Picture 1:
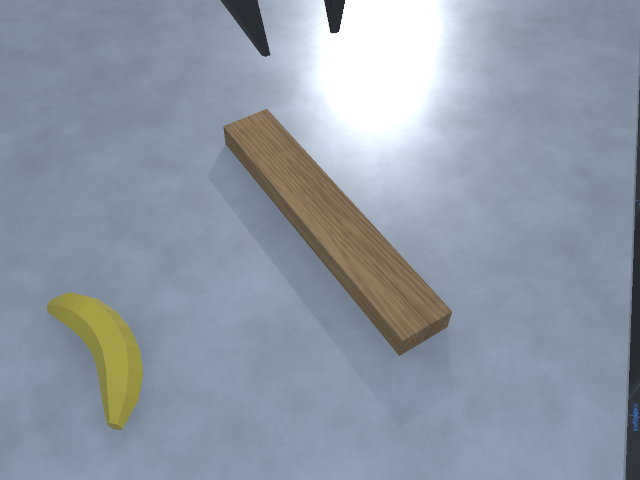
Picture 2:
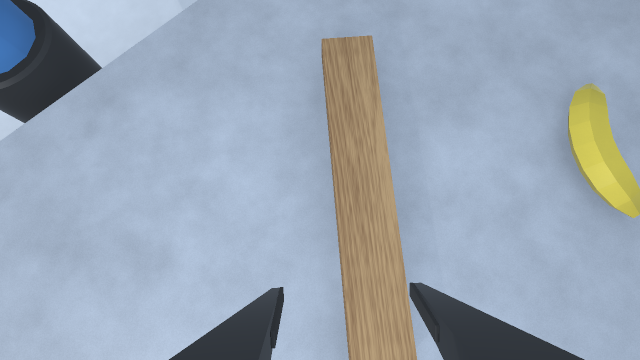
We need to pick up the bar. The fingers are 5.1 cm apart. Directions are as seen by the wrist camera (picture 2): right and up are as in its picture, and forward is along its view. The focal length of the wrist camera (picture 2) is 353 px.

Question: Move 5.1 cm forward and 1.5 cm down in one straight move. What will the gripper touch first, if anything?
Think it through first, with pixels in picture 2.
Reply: Path of the gripper's tip: (346, 291) to (340, 289)
Height above the table: 10.9 cm to 5.6 cm
Nothing is in the way.
Answer: Nothing

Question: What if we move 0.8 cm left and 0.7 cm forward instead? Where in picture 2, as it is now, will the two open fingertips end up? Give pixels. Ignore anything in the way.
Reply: (267, 288) and (386, 283)

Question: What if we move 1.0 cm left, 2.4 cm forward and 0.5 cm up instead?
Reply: (267, 266) and (375, 262)

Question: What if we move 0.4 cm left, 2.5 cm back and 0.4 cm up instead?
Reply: (262, 304) and (415, 299)

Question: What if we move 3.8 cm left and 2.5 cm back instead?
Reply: (161, 318) and (314, 312)

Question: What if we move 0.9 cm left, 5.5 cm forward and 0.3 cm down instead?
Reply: (278, 266) and (369, 263)

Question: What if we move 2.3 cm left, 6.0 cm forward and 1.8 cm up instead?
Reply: (253, 229) and (342, 226)

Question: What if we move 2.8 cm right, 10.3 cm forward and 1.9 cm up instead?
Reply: (339, 219) and (412, 216)

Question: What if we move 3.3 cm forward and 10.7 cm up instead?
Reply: (290, 56) and (392, 53)
